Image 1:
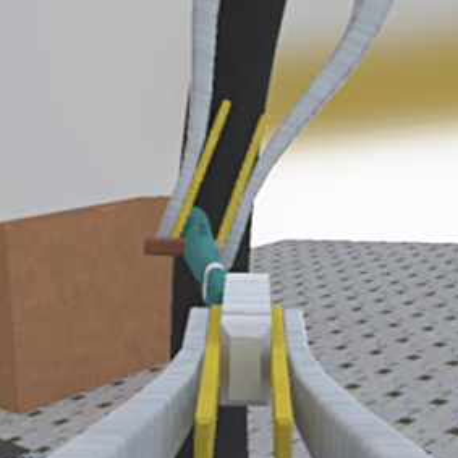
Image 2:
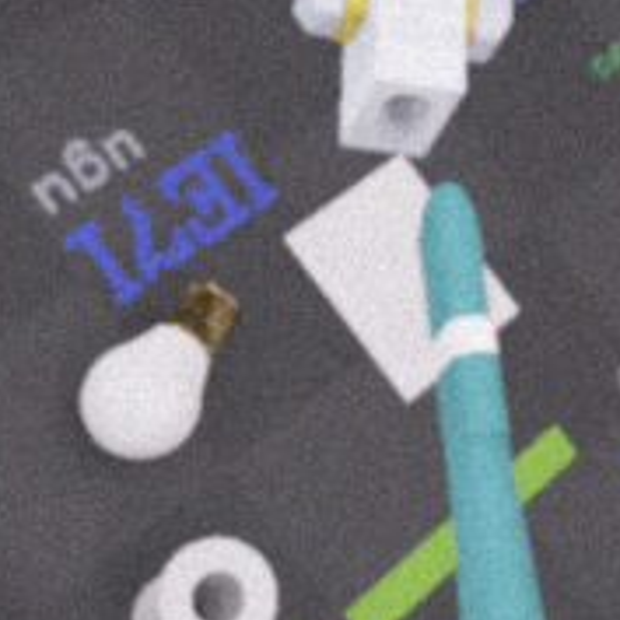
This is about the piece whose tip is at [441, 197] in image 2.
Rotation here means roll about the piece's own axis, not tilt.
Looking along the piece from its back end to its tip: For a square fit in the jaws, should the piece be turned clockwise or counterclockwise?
Counterclockwise
